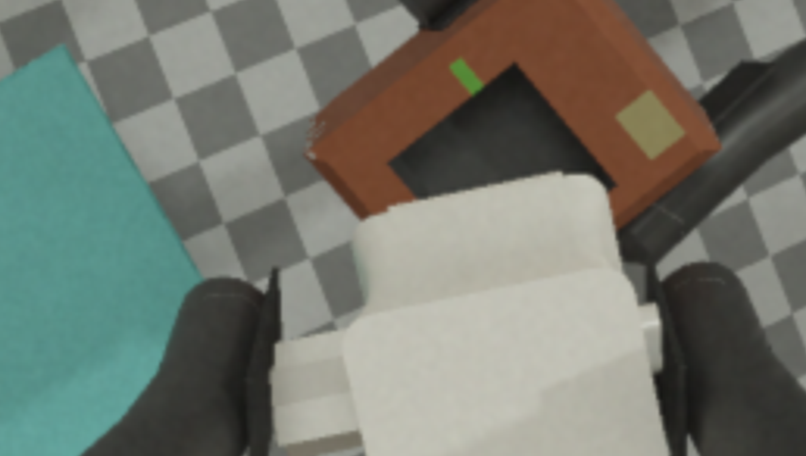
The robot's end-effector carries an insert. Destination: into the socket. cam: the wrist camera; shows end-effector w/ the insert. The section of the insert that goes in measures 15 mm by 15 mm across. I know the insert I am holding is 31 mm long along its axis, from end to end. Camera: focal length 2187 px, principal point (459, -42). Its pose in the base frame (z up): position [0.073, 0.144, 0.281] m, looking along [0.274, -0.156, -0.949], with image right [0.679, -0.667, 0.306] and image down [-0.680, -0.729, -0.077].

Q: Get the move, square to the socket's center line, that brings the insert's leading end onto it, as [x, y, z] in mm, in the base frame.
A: [1.9, -0.3, 0.8]
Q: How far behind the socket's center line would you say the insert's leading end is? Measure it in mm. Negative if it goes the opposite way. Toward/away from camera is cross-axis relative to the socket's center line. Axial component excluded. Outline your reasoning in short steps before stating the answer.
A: Tip at (492, 268), socket at (502, 174)
Gap along the axis ≈ 24.3 mm
Pushed straight in, it lands at (484, 185)
Its miss has a component of 9.1 px away from the viewer
Scale that way ≈ 9.86 px/mm
Offset = 9.1 / 9.86 = 0.9 mm
=> 0.9
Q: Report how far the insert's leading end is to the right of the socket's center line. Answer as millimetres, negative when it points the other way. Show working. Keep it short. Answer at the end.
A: Tip at (492, 268), socket at (502, 174)
Gap along the axis ≈ 24.3 mm
Pushed straight in, it lands at (484, 185)
Its miss has a component of 19.4 px to the left
Scale that way ≈ 10.26 px/mm
Offset = 19.4 / 10.26 = 1.9 mm
=> -1.9
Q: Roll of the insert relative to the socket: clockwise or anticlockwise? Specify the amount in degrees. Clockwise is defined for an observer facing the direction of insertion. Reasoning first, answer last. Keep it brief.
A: Across its tip, its midline runs from (412, 284) to (573, 251)
Matched to the socket, that would run from (428, 317) to (557, 217)
So it's rolled about 27° clockwise
=> 27° clockwise
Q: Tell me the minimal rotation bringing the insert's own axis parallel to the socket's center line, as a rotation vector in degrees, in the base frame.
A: [0, 0, 0]
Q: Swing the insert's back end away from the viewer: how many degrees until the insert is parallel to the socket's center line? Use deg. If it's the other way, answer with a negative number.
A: 0
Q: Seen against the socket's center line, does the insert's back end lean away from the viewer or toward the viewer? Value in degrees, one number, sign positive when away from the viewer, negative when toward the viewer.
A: 0
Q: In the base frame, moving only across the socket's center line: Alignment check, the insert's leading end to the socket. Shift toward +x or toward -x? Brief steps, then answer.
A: Move to the right ≈ 1.9 mm, along [0.75, -0.58, 0.32]
Move away from the viewer ≈ -0.9 mm, along [-0.53, -0.82, -0.22]
x: 1.9 × 0.75 + -0.9 × -0.53 = 1.9 mm
=> +x
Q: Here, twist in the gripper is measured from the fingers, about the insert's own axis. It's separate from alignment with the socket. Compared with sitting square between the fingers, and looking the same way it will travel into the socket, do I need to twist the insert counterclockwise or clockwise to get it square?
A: clockwise
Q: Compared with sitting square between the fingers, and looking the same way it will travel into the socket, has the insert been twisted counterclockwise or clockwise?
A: counterclockwise
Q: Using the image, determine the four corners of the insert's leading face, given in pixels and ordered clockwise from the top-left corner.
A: (394, 207), (557, 173), (589, 327), (429, 360)
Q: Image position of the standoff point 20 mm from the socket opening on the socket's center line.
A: (511, 239)
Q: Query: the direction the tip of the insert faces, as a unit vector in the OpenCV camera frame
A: [-0.02, -0.19, 0.98]
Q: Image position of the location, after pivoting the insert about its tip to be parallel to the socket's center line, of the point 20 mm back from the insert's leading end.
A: (501, 353)
